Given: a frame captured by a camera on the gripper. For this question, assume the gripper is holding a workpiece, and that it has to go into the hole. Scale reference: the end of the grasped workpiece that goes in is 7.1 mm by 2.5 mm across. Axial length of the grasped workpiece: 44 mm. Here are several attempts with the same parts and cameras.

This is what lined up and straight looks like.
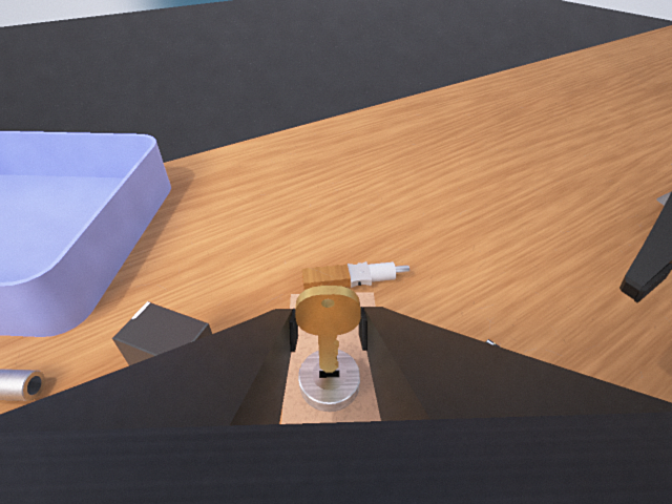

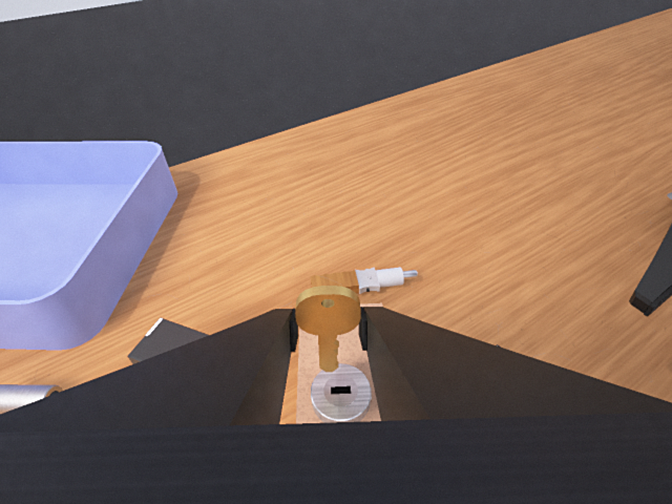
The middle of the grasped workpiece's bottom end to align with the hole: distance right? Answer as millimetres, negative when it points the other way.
3.9

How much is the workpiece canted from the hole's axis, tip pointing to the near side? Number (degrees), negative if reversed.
2
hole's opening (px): [340, 390]

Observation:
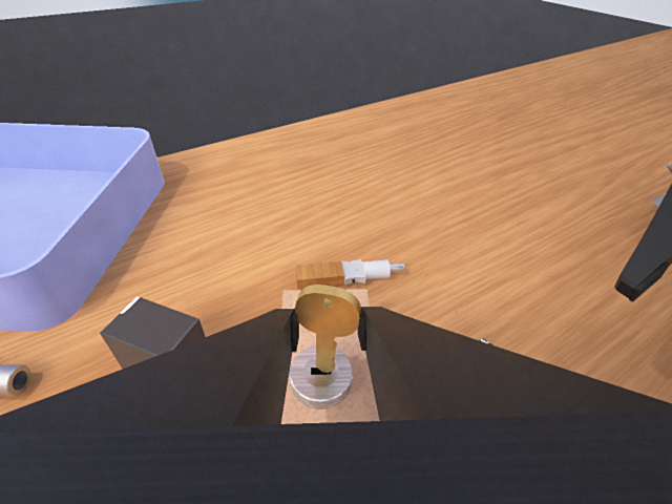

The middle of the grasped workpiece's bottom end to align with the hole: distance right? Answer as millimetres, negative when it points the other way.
-1.8

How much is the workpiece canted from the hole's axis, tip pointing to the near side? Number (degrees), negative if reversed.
0
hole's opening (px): [321, 371]
